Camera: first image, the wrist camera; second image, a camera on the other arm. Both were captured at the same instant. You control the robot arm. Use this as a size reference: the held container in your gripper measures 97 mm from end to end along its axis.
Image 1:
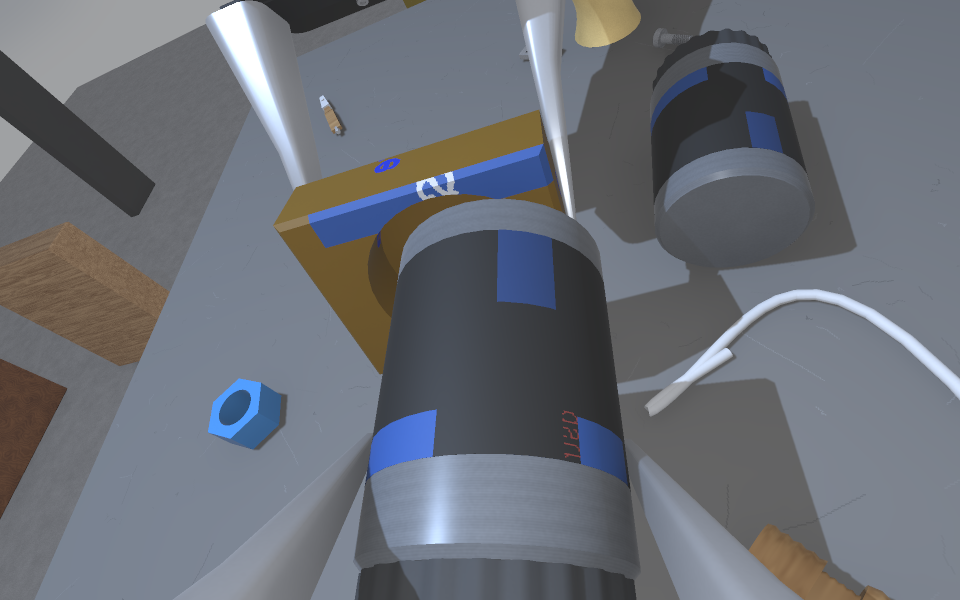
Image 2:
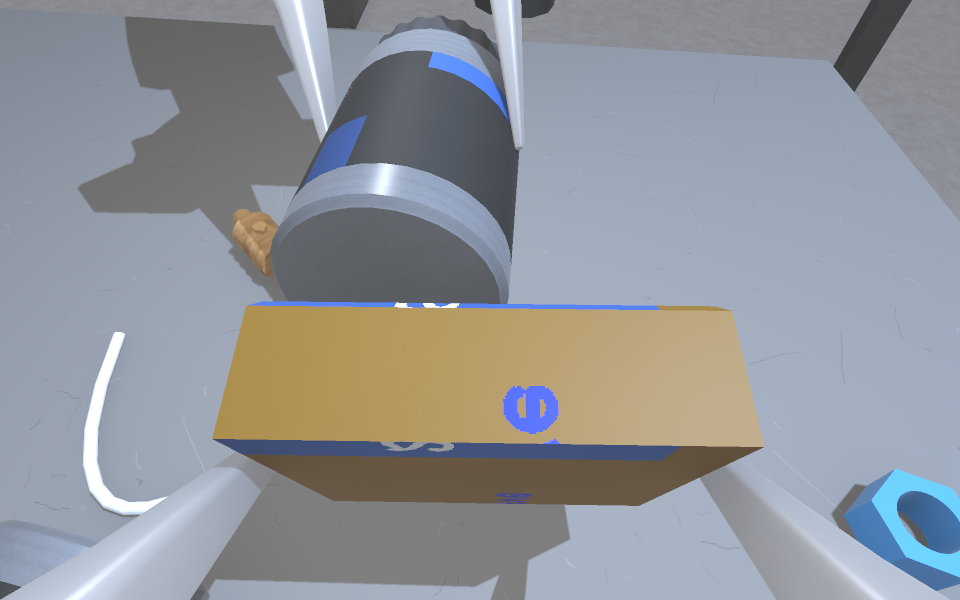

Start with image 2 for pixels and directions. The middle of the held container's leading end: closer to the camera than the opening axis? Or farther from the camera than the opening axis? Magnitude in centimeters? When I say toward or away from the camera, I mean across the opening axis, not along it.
Closer, 1.09 cm

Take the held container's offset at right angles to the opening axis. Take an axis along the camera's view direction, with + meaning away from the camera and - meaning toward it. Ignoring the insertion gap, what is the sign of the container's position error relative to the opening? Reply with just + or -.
-

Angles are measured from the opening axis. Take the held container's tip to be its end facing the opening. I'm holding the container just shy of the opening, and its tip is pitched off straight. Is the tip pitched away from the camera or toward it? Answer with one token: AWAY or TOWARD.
TOWARD

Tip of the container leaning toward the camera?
Yes

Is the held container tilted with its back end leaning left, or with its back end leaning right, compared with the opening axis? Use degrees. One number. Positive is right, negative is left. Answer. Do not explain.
6

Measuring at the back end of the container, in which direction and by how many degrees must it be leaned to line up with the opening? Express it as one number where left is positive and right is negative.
+6°

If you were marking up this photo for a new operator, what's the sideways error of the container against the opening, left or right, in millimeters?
Left, 18.4 mm

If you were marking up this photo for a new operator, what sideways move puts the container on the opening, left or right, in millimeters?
Right, 18.4 mm
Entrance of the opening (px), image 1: (466, 280)
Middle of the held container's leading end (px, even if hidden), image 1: (500, 266)
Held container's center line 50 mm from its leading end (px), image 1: (497, 424)
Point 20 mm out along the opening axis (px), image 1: (462, 320)
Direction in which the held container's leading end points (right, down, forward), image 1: [0.03, -0.82, 0.58]
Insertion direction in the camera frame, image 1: [0.04, -0.67, 0.74]
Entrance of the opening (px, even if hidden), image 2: (457, 371)
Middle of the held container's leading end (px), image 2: (388, 295)
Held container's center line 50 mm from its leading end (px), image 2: (421, 173)
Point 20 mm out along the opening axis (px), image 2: (459, 302)
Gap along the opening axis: 1.48 cm
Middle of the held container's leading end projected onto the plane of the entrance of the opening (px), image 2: (382, 350)
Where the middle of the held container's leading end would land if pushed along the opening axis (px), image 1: (500, 238)

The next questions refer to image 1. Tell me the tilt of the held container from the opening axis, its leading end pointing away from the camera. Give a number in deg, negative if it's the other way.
-13
